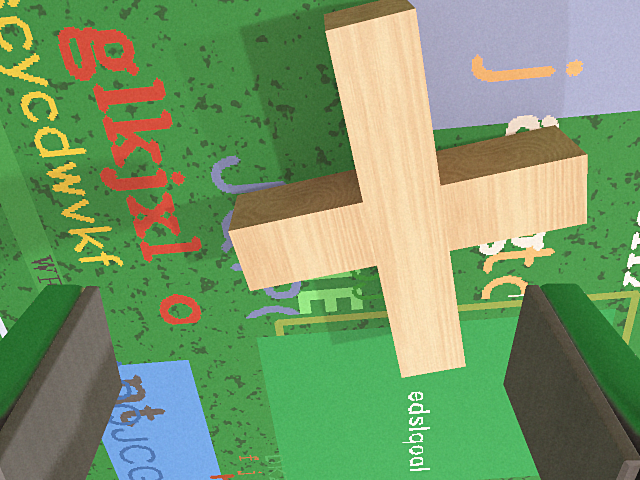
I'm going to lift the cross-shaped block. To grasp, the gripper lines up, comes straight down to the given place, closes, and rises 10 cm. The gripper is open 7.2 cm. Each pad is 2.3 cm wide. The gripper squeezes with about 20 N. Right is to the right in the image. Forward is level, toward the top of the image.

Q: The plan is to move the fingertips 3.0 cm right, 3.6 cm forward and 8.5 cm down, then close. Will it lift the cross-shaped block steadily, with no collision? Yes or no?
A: Yes

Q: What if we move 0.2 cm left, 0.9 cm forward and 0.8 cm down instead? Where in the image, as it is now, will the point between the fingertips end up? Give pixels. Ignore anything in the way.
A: (301, 272)

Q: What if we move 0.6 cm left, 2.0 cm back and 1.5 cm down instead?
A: (287, 362)

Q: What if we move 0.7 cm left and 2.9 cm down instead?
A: (280, 251)

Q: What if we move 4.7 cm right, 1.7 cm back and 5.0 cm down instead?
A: (486, 262)

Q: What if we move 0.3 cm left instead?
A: (294, 337)

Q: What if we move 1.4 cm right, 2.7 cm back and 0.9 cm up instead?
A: (389, 475)

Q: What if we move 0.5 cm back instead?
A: (313, 357)

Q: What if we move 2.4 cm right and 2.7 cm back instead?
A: (432, 437)
